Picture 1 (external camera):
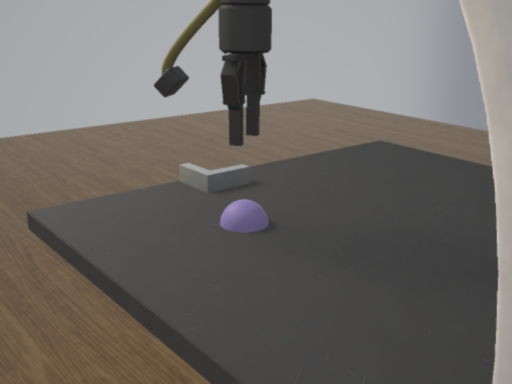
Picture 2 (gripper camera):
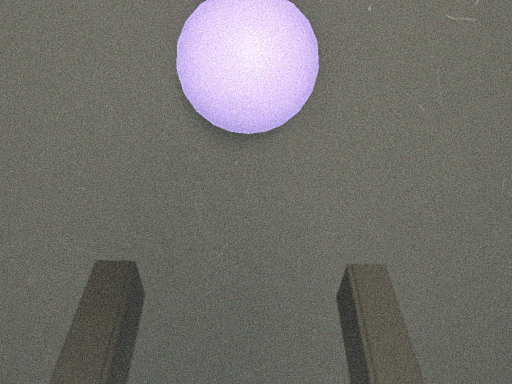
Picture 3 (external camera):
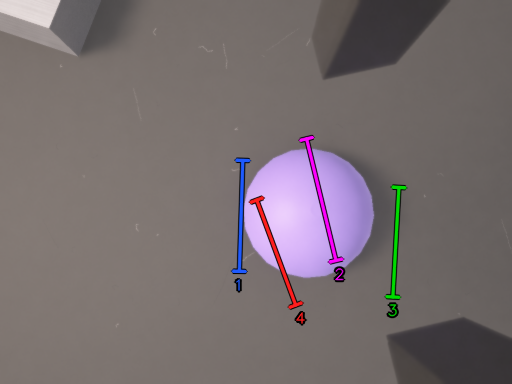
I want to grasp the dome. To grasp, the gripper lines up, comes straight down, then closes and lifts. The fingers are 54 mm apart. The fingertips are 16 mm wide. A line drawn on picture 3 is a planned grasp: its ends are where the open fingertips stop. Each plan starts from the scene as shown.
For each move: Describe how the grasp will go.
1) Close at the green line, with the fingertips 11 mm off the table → The fingers miss it, and close on air.
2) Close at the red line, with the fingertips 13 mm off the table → A finger hits the dome on the way in.
